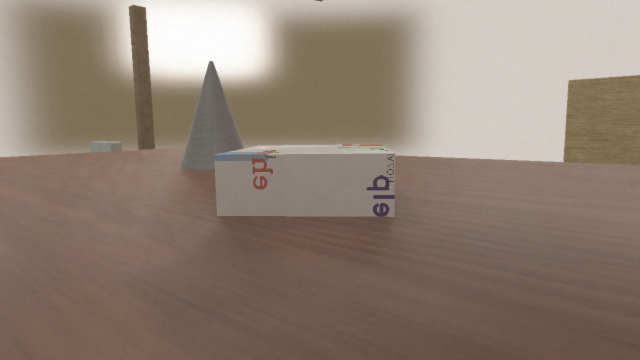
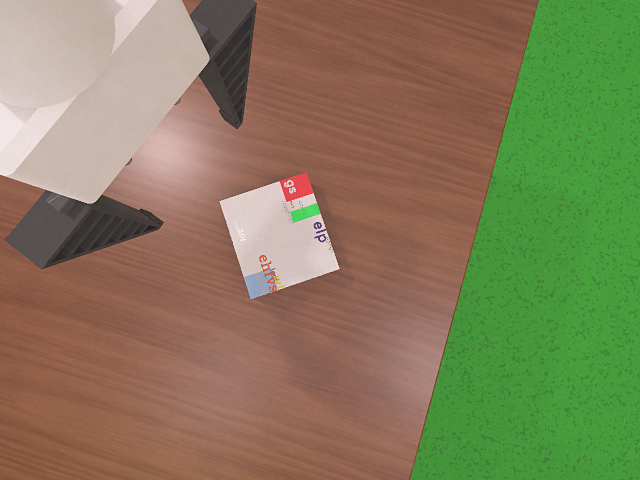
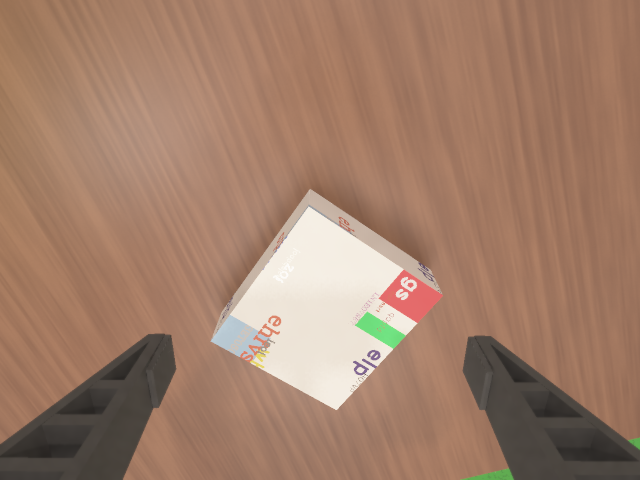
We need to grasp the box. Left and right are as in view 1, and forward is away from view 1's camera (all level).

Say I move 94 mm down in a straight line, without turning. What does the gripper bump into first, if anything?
Nothing
